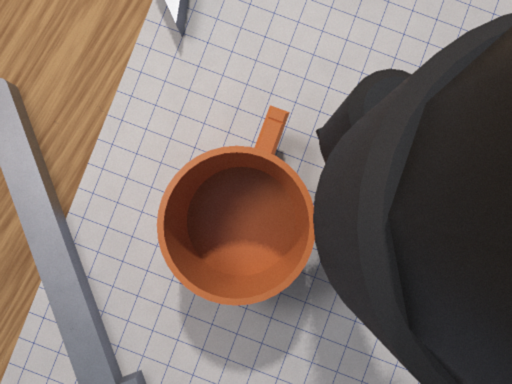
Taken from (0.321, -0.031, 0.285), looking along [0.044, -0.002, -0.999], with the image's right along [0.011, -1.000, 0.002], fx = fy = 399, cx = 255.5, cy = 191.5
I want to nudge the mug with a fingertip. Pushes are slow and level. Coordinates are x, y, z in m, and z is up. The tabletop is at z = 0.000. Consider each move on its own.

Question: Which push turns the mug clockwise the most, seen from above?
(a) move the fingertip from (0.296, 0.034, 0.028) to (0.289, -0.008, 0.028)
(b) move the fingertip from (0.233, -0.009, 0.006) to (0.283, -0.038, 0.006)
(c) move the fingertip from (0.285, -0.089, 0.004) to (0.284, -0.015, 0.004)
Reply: (c)

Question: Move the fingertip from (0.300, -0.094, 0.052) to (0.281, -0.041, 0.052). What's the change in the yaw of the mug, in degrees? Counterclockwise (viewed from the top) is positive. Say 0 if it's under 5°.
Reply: -26

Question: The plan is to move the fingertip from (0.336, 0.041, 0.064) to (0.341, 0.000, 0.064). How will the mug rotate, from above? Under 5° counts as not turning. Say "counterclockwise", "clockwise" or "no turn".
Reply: clockwise

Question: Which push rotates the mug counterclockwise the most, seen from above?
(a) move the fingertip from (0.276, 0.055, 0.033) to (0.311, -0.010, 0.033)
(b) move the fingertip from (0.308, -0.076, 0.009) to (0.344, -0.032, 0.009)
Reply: (b)
